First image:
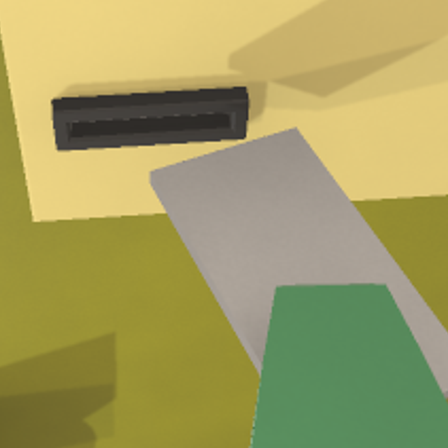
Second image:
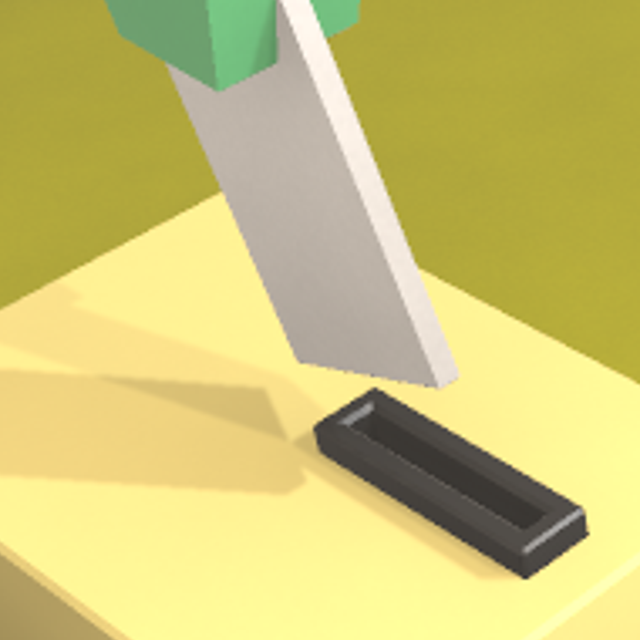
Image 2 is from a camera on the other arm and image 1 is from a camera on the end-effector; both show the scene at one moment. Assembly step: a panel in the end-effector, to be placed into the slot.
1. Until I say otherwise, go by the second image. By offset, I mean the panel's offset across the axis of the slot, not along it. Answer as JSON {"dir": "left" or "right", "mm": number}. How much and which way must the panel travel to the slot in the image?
{"dir": "right", "mm": 4.4}
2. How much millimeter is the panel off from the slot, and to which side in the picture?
4.4 mm to the left
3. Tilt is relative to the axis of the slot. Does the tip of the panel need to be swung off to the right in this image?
No.
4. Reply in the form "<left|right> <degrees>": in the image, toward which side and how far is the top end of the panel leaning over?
left 9
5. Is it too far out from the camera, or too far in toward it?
Too far out from the camera, 10.0 mm.
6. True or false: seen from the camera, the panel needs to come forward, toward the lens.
True
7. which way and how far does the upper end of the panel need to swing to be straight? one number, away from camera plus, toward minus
-15°
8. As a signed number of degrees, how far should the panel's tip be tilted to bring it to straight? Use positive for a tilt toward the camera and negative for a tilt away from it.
-15°
